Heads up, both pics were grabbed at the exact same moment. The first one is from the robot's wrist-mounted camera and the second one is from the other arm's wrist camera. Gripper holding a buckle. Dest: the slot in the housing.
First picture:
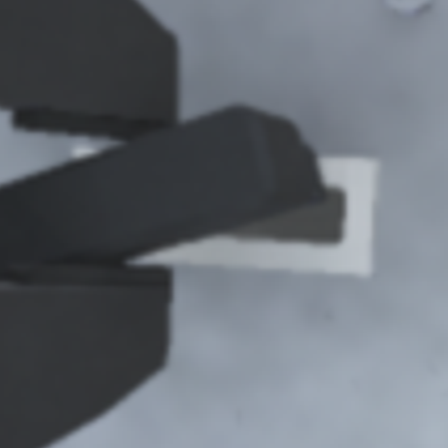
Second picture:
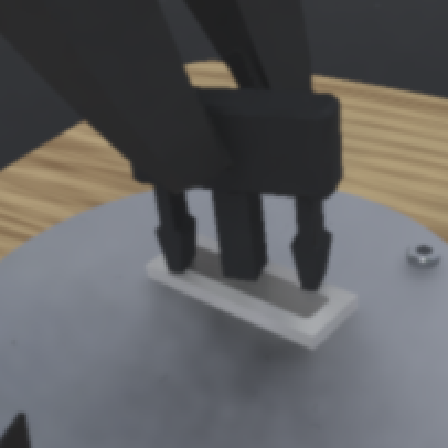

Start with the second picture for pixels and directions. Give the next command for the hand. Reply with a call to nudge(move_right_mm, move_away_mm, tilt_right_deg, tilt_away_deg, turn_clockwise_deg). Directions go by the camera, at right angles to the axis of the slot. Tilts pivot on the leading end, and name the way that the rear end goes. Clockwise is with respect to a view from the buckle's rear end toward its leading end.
nudge(0.0, 0.0, 1, 0, 19)

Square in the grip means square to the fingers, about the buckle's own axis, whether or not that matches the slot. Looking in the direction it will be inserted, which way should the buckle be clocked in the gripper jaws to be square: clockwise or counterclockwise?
Clockwise

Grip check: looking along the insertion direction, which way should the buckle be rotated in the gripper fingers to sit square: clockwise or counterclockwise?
Clockwise
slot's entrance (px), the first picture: x=217, y=209
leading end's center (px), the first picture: x=212, y=209
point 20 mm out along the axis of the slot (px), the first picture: x=157, y=206
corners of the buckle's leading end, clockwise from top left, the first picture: x=103, y=216, x=314, y=148, x=329, y=201, x=117, y=266
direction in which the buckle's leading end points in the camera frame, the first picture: [0.26, -0.11, 0.96]
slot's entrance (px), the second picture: x=246, y=278
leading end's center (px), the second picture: x=246, y=271
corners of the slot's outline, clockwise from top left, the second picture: x=169, y=261, x=194, y=244, x=332, y=298, x=308, y=319
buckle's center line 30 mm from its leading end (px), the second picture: x=228, y=121
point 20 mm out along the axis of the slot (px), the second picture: x=237, y=183
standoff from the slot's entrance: 2 mm
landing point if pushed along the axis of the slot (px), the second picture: x=246, y=278
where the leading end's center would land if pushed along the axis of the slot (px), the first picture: x=217, y=209
